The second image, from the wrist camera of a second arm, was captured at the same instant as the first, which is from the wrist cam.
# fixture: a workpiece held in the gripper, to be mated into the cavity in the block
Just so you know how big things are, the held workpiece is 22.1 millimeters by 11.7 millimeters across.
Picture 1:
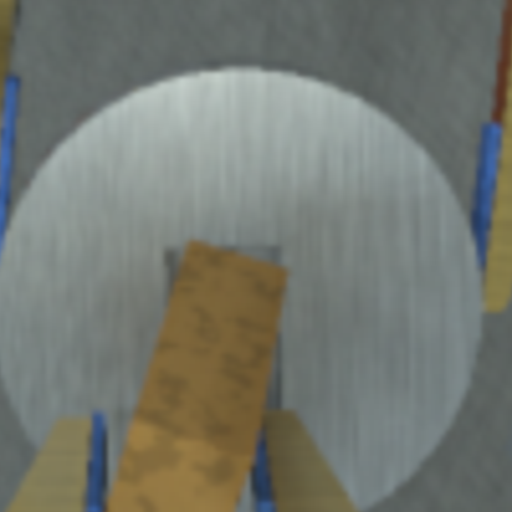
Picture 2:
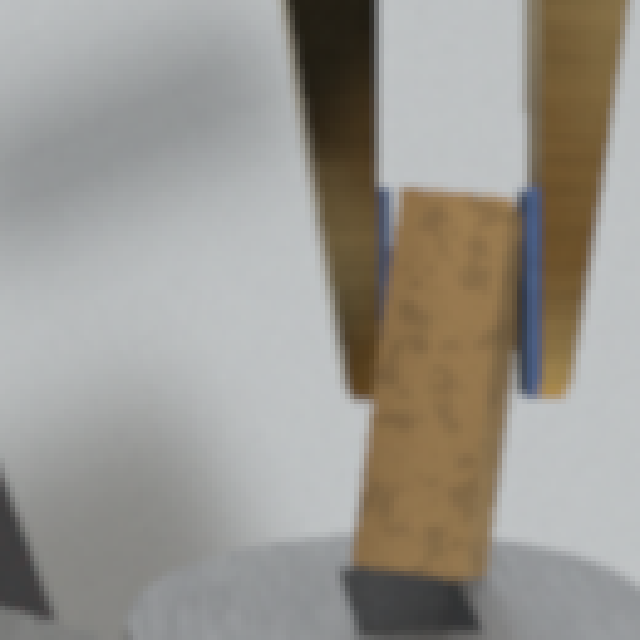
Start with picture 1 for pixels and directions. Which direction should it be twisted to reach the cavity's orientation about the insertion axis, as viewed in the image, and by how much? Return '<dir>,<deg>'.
counterclockwise,18

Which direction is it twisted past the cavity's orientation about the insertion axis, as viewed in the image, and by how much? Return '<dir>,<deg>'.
clockwise,18

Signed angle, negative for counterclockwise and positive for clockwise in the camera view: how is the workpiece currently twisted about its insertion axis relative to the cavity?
18°

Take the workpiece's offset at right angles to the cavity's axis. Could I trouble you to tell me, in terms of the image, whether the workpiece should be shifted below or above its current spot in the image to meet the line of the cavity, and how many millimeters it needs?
Below, 2.2 mm

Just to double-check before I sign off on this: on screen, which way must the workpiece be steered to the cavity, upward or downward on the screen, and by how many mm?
Downward, 2.2 mm

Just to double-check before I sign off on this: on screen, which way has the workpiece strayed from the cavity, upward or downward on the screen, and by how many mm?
Upward, 2.2 mm

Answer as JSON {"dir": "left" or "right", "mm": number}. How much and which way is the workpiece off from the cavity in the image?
{"dir": "left", "mm": 1.5}

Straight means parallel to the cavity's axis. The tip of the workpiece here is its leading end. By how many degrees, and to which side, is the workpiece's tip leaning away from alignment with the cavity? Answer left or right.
9 degrees, right

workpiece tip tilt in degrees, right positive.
9

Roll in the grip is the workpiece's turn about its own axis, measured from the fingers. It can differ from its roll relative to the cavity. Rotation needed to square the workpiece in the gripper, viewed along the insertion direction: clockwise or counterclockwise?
Counterclockwise

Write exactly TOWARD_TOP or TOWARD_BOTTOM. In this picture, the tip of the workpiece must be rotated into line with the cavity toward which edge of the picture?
TOWARD_BOTTOM

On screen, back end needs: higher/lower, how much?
Higher, 15°
